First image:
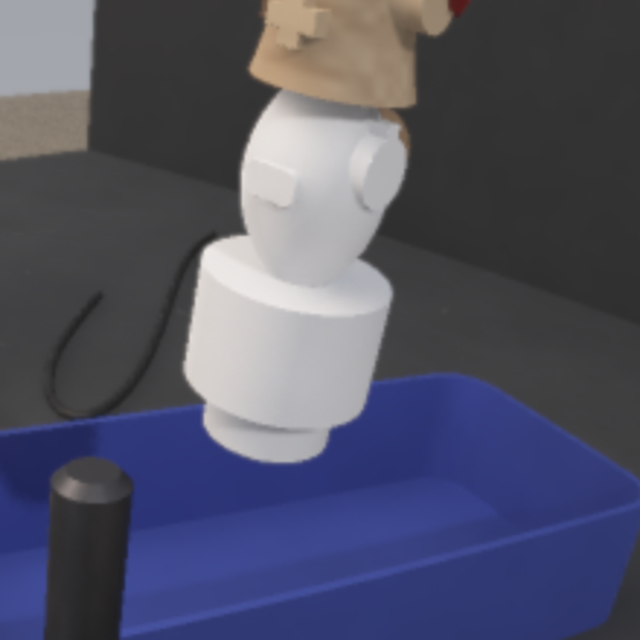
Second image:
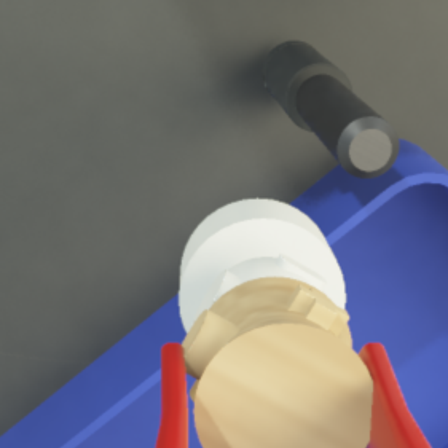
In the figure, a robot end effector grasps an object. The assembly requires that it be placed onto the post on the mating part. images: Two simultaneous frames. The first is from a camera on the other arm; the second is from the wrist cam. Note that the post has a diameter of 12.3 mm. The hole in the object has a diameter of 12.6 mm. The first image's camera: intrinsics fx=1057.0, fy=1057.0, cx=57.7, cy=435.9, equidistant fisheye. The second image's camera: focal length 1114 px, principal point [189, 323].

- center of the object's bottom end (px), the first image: [265, 428]
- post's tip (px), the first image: [93, 470]
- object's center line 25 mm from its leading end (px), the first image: [294, 287]
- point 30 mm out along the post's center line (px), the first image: [105, 275]
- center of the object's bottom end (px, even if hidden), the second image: [254, 262]
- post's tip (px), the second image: [370, 150]
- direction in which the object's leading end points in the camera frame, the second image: [0.01, -0.29, 0.96]
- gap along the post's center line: 1.1 mm
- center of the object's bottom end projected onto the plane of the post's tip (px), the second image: [253, 260]
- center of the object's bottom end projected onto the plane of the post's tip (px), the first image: [264, 435]
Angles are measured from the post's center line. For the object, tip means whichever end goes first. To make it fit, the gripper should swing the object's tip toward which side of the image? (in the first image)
Right
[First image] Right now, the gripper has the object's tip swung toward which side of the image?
Left
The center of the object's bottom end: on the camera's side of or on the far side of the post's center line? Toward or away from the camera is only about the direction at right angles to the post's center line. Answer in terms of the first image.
far side
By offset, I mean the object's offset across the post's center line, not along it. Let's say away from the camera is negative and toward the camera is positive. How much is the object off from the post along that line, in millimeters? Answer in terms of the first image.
-18.0 mm
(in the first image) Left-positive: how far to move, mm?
25.7 mm
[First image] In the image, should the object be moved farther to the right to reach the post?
No
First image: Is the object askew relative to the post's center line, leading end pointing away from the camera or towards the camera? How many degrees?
5° away
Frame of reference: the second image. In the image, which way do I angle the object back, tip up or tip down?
Tip up
